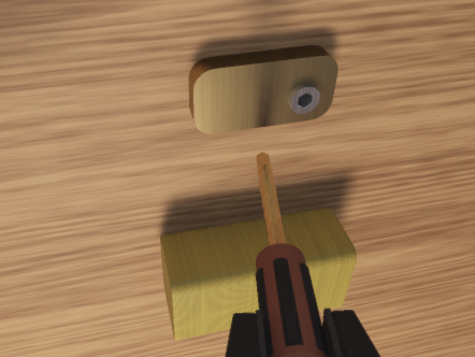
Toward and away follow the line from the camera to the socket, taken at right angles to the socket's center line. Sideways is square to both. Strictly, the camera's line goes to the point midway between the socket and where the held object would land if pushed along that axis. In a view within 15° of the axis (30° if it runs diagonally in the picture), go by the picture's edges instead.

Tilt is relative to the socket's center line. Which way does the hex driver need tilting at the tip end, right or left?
Left
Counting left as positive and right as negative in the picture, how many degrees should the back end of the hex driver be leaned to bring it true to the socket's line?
-8°
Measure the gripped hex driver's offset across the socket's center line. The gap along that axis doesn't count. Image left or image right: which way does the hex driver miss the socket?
Image left
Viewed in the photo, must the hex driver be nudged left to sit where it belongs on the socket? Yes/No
No
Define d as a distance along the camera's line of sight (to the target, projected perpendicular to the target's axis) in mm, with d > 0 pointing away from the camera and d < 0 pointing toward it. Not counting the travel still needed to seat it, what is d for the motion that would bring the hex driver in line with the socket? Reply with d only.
-13
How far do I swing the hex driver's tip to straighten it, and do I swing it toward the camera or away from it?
14°, toward the camera
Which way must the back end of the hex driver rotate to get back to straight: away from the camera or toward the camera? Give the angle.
Away from the camera, 14°
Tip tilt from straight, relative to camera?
14° away from the camera.
